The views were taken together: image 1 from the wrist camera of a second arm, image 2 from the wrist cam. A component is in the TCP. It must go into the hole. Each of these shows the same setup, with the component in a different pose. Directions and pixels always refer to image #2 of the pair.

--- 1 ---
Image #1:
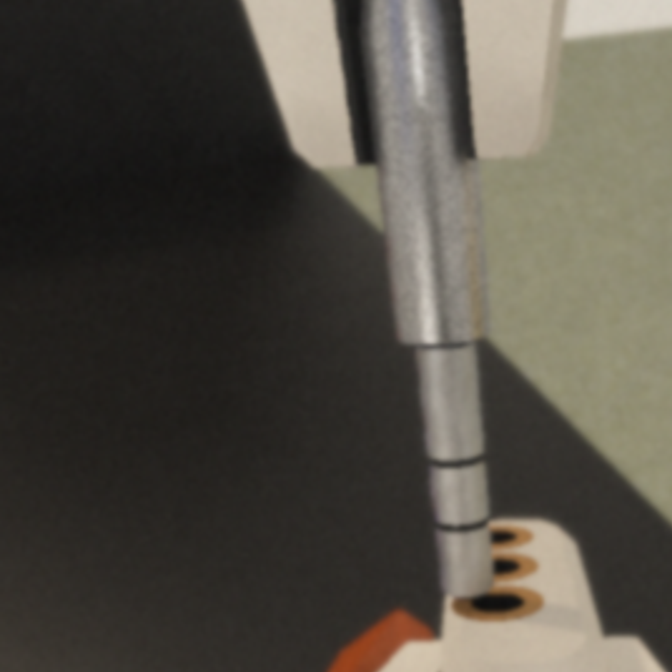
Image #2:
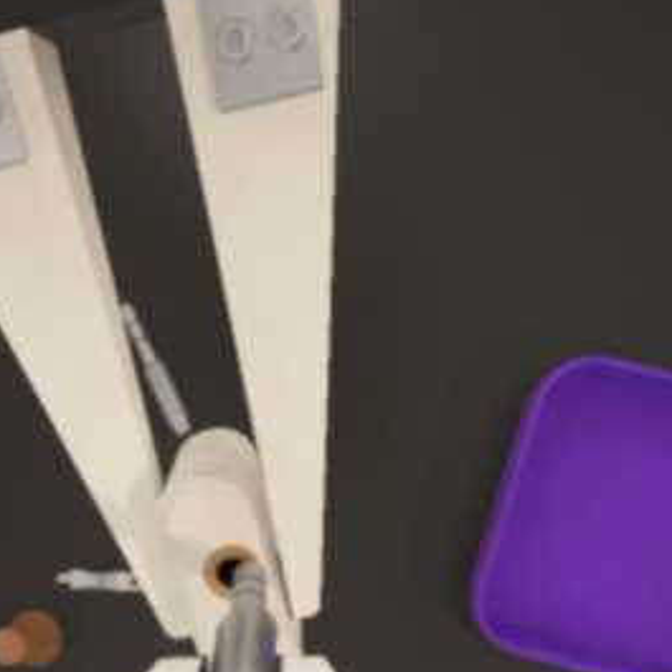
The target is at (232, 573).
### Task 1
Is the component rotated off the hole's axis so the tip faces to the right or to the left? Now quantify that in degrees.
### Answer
0 degrees
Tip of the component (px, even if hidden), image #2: (250, 575)

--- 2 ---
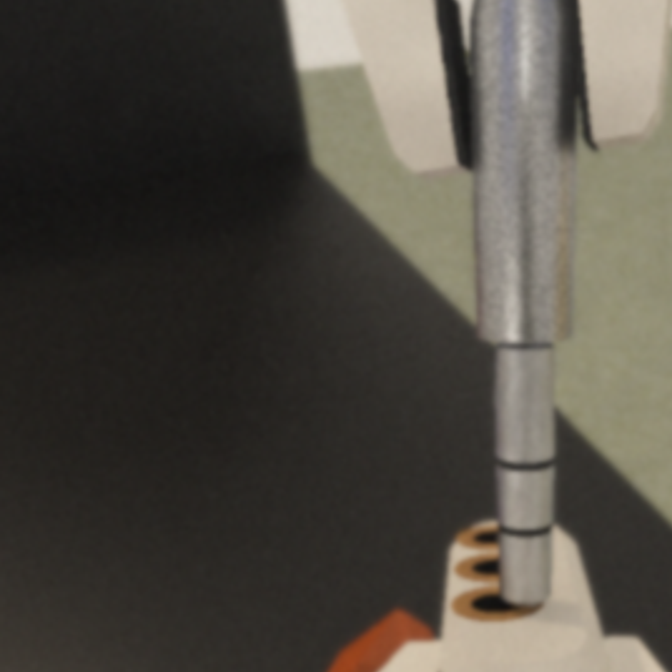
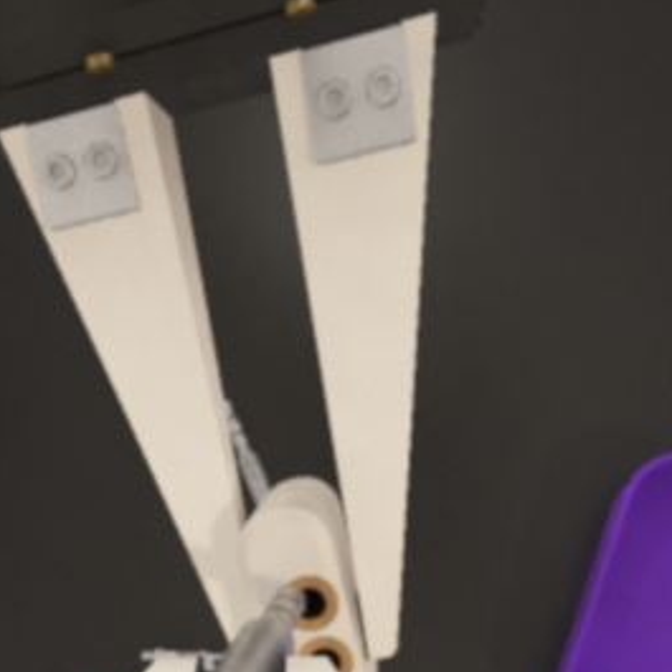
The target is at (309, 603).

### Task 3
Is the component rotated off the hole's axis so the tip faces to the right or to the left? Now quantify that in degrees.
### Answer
Right, 2 degrees
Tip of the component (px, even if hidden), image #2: (290, 599)

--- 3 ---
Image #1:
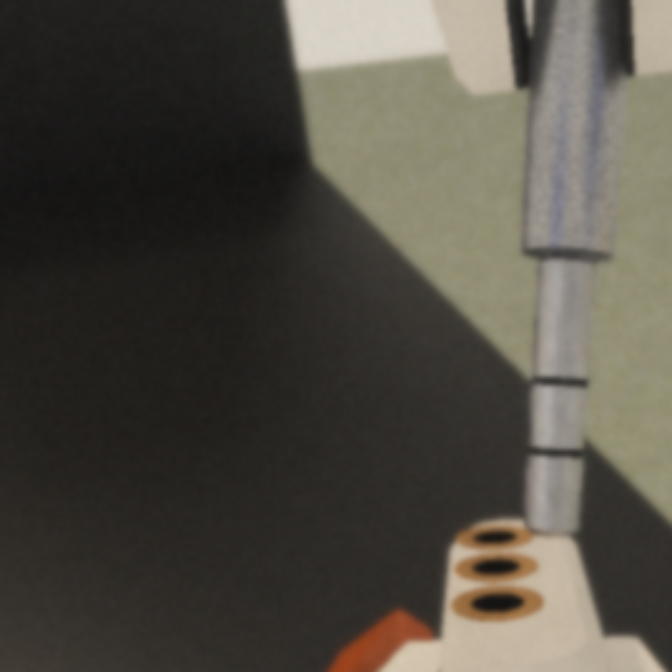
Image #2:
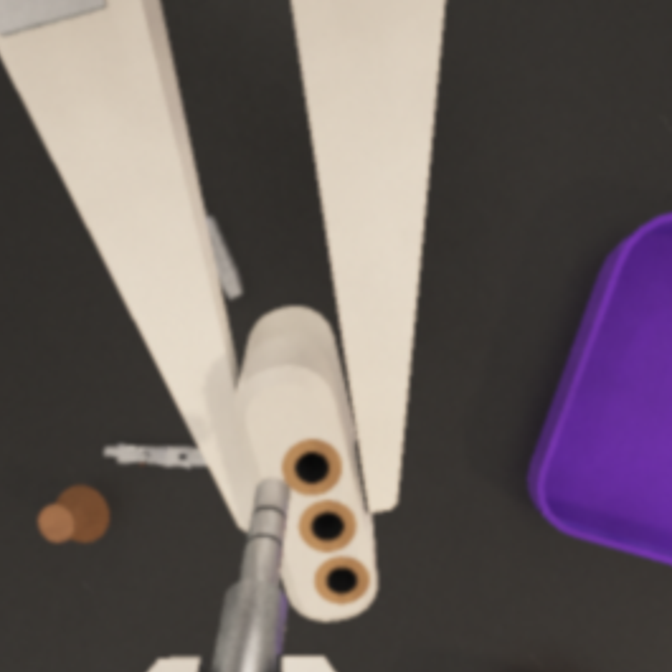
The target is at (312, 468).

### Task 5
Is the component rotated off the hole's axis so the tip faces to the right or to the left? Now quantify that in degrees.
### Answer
Right, 2 degrees
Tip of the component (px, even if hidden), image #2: (273, 488)

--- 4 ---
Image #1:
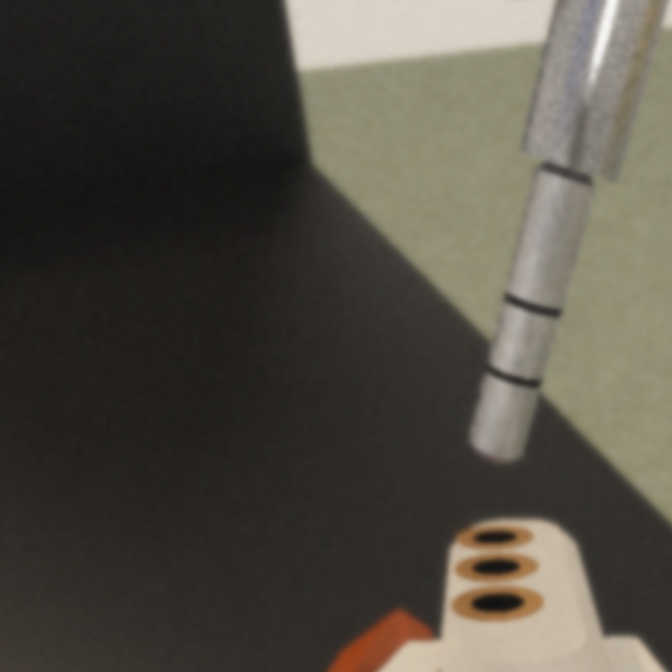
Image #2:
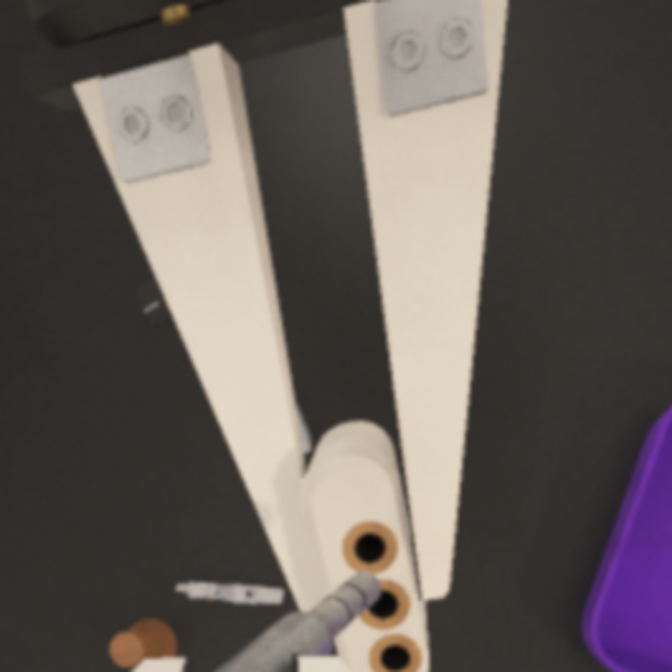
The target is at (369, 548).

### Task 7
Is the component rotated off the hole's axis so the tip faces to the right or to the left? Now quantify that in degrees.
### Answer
Right, 18 degrees
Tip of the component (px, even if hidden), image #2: (366, 585)
